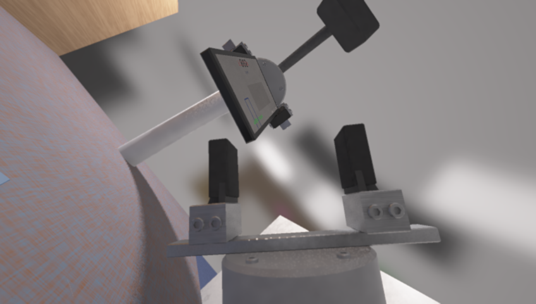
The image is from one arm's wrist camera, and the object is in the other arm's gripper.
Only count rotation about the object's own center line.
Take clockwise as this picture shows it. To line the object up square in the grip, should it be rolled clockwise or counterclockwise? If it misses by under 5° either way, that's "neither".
counterclockwise
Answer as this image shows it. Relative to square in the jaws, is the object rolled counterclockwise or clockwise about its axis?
clockwise
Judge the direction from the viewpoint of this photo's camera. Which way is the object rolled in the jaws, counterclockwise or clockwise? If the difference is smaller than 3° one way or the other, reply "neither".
clockwise
